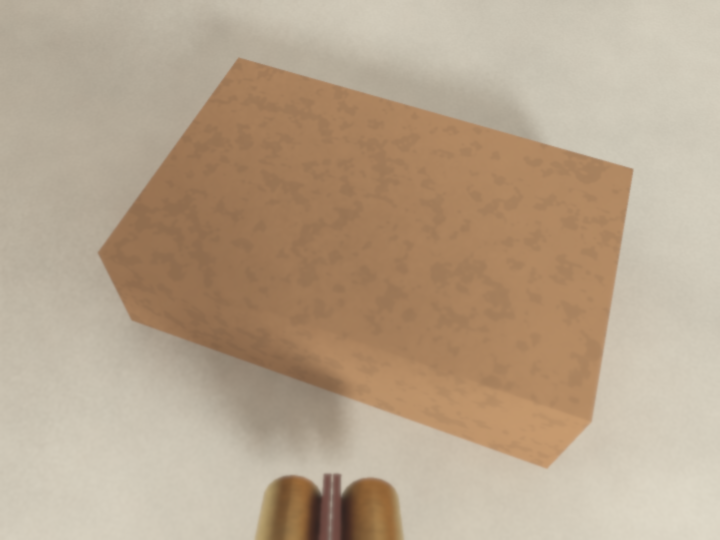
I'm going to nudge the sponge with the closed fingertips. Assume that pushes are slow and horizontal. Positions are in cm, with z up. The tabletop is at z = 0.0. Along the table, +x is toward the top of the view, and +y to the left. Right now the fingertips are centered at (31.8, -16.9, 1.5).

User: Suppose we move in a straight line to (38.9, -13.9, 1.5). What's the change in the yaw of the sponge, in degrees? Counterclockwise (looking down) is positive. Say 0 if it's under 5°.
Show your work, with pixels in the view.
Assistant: The push goes from (331, 509) to (202, 176).
In the view, it goes mostly up.
The center of mass is at (379, 245). Projected to the push's height, it's at (380, 239).
The push's line passes left of the center of mass.
Pushing up, left of the center of mass, turns it clockwise.
Answer: -32

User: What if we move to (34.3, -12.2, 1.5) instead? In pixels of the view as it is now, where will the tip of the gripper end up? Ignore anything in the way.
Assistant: (76, 365)
